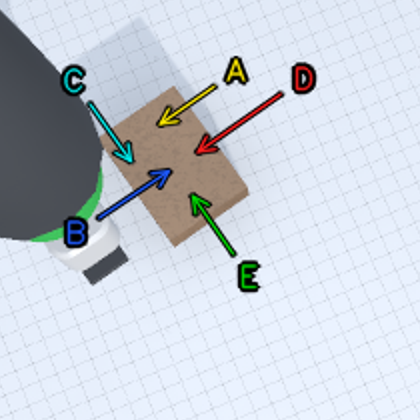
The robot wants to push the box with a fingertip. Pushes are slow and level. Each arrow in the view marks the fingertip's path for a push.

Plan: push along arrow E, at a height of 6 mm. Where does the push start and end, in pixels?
From [233, 254] to [192, 196]

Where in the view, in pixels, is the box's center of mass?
[174, 166]

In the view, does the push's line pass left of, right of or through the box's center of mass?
Through it

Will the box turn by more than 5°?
No.
